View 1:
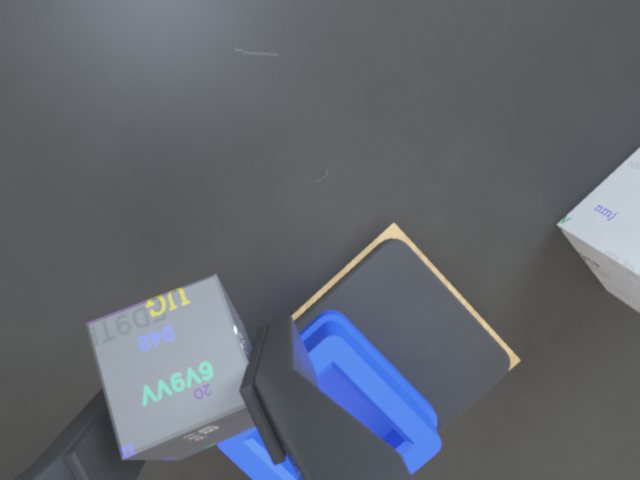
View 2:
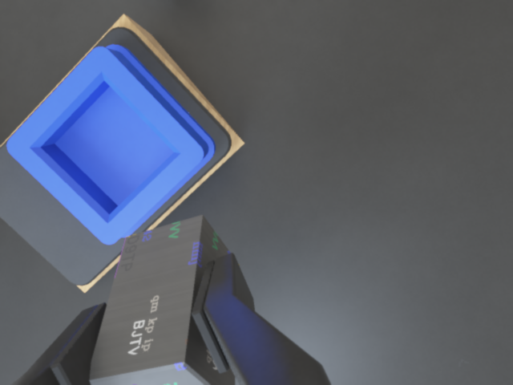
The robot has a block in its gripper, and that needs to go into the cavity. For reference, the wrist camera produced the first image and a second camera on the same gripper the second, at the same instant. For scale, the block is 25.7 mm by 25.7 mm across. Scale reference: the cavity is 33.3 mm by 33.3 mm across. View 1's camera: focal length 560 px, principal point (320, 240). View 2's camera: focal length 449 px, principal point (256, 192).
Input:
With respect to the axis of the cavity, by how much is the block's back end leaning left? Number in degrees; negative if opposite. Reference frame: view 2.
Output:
-1
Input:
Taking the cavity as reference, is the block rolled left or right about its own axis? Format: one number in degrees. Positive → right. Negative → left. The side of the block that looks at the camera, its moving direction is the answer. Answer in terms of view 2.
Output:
21
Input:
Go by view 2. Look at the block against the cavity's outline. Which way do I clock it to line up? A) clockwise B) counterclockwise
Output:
B
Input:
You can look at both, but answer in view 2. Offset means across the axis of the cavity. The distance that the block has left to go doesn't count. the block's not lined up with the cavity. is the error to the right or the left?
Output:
to the right
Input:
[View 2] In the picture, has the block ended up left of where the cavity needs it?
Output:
No
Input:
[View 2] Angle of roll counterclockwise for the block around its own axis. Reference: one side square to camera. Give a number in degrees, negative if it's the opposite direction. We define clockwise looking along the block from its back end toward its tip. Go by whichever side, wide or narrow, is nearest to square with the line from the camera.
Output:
34
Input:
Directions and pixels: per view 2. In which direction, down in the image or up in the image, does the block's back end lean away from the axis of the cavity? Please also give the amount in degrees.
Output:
Down, 32°
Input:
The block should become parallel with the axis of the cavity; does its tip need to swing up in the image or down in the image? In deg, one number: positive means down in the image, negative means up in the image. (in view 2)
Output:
32
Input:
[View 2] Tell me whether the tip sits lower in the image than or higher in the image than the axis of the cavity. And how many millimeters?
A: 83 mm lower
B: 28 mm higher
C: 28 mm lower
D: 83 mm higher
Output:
C
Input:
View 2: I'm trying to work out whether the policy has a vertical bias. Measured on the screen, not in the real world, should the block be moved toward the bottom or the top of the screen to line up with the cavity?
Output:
Top
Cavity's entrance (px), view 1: (329, 442)
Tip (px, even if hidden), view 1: (212, 389)
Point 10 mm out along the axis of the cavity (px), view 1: (331, 461)
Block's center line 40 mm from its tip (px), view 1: (176, 364)
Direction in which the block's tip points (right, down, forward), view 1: [-0.01, 0.37, 0.93]
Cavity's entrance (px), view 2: (104, 150)
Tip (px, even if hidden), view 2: (185, 249)
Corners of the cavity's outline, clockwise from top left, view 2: (102, 80), (172, 153), (107, 216), (37, 147)
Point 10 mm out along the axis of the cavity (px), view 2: (93, 154)
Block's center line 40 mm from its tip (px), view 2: (165, 378)
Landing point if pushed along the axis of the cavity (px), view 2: (196, 228)
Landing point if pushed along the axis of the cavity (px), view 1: (224, 356)
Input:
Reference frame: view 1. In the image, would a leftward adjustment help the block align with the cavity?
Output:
No
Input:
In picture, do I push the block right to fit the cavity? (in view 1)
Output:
Yes
